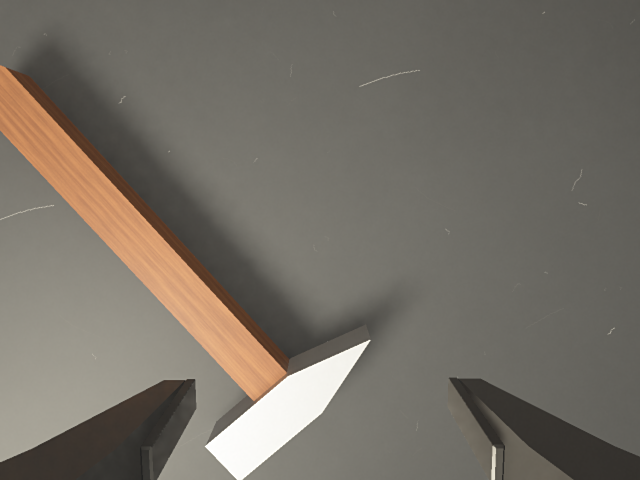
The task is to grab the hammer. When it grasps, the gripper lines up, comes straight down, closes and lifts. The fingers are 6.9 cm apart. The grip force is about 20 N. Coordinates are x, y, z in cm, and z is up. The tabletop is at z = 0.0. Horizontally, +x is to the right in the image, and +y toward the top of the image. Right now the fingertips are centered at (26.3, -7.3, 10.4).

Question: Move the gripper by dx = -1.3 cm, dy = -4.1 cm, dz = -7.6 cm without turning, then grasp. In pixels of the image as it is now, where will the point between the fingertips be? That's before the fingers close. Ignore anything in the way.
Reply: (292, 406)

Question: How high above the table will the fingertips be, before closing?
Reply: 2.9 cm

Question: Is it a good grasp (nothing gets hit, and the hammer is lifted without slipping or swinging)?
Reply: No.
